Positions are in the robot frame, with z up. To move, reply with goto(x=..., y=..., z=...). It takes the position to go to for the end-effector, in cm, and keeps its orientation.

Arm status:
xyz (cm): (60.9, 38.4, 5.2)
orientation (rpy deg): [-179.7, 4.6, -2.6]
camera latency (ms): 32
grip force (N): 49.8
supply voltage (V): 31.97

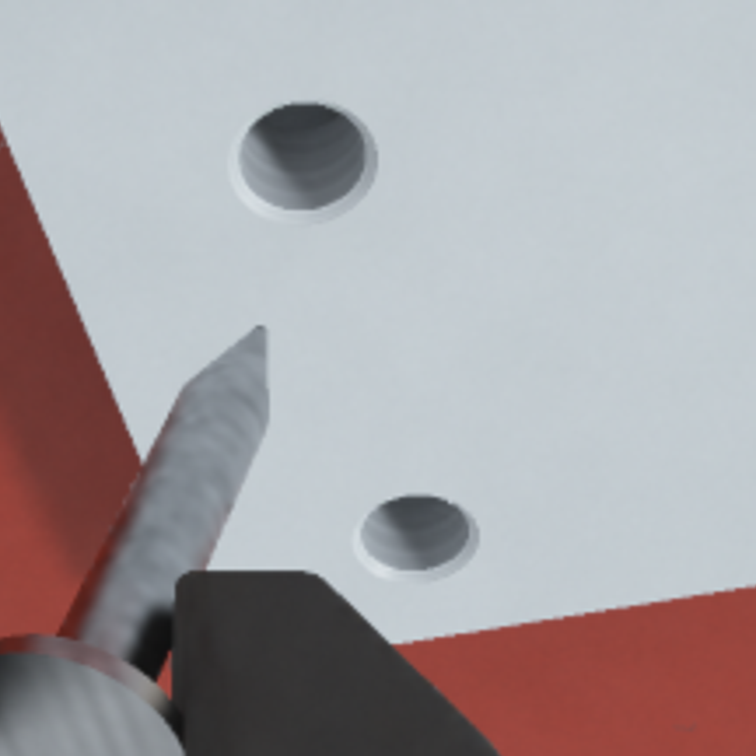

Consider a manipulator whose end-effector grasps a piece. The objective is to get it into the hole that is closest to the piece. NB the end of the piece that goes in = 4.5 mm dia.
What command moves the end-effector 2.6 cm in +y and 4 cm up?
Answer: goto(x=60.9, y=41.0, z=9.2)

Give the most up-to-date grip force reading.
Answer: 49.8 N

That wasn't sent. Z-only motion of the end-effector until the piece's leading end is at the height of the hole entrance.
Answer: goto(x=60.9, y=38.4, z=3.4)
